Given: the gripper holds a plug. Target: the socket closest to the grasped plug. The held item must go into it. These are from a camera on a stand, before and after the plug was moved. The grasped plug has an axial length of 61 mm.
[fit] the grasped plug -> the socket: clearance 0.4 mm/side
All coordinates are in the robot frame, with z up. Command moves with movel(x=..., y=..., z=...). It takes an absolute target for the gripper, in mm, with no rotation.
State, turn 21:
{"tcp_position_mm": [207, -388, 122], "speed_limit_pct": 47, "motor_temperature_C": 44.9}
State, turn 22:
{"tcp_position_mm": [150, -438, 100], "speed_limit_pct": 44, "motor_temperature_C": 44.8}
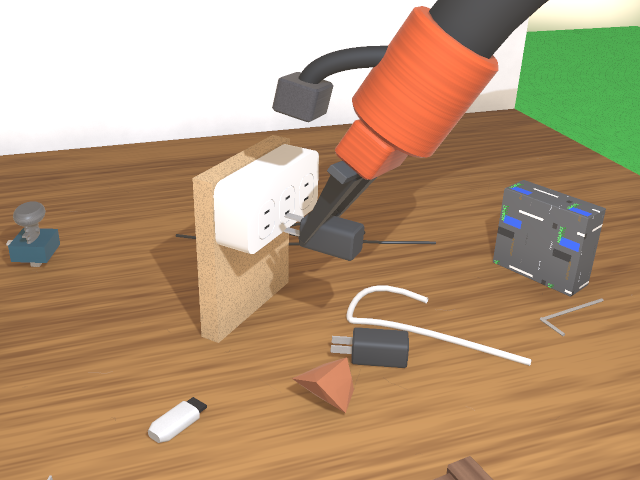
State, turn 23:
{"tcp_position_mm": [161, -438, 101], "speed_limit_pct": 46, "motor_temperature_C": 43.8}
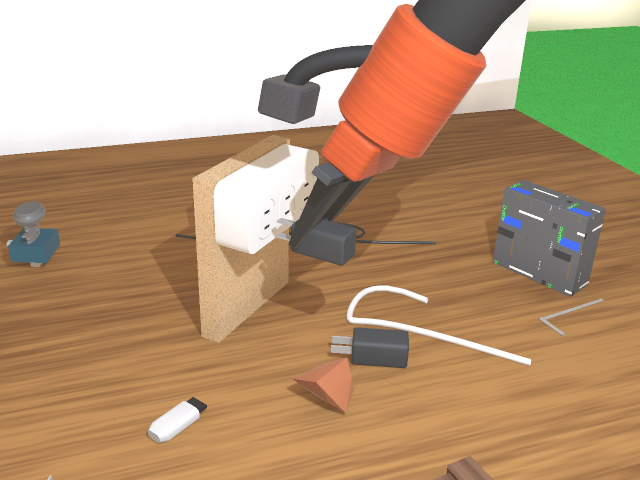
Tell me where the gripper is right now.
[161, -438, 101]
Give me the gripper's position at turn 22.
[150, -438, 100]
